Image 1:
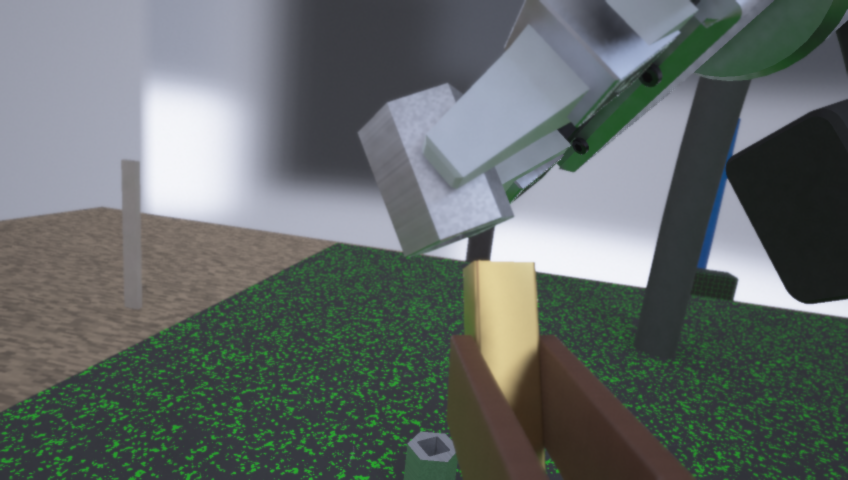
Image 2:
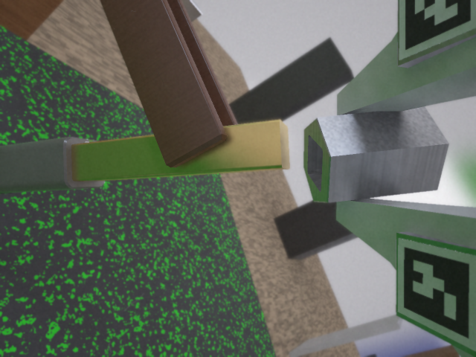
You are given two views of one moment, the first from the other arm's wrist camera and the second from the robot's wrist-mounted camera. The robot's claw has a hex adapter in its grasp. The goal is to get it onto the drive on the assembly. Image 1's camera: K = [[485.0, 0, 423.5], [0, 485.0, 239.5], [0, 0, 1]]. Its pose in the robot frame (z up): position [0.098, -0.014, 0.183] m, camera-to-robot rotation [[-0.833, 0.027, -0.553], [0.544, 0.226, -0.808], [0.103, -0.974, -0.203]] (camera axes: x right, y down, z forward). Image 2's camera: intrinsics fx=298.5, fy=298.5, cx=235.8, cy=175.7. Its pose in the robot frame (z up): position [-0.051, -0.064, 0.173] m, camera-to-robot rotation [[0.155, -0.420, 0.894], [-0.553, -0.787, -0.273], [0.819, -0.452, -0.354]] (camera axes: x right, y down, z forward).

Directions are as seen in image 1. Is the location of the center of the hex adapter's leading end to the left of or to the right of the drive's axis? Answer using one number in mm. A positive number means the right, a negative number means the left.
-7.7

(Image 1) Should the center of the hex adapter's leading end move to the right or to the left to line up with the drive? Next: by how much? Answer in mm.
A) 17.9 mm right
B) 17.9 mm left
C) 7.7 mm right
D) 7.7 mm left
C

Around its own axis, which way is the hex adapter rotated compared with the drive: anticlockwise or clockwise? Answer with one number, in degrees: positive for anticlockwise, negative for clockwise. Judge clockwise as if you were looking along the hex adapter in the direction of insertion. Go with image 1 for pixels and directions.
+29
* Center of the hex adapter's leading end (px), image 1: (461, 237)
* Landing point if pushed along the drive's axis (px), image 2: (290, 164)
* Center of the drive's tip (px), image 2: (285, 145)
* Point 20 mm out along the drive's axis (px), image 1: (494, 175)
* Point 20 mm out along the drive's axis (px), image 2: (363, 138)
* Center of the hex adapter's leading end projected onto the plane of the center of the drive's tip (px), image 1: (461, 268)
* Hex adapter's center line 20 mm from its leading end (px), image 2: (381, 155)

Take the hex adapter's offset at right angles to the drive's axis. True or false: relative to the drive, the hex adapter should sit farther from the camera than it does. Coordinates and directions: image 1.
False
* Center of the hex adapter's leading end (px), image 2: (314, 162)
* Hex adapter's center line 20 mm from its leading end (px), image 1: (429, 155)

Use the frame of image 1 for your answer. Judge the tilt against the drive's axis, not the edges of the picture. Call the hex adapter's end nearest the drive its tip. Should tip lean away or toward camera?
toward

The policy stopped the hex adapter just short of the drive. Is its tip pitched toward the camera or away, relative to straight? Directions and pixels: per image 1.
Its tip is pitched away from the camera.
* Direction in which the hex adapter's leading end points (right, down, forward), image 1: [0.36, 0.93, -0.08]
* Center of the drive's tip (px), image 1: (497, 265)
